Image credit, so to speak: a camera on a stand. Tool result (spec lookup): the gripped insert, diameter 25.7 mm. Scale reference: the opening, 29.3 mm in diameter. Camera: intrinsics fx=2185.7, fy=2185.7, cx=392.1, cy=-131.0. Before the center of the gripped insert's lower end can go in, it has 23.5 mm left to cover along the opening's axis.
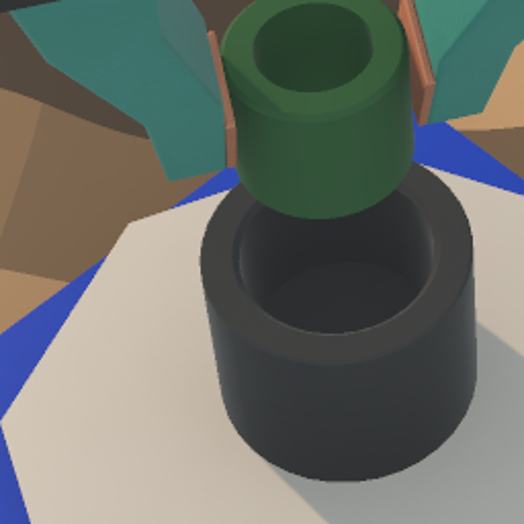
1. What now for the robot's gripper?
It's lined up and straight, so slide it straight in.

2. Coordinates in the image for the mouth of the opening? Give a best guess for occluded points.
(336, 248)

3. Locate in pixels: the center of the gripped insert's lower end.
(323, 147)

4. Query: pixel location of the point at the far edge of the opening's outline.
(328, 172)

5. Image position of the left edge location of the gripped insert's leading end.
(233, 156)

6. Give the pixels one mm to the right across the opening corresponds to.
6.7

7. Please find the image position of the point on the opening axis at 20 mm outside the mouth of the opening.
(327, 161)

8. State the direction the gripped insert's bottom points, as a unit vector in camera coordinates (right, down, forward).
[0.05, 0.74, 0.67]

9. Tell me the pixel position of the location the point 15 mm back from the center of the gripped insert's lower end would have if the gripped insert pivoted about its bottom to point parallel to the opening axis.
(316, 75)

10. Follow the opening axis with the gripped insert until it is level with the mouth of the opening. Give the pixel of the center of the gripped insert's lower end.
(334, 249)
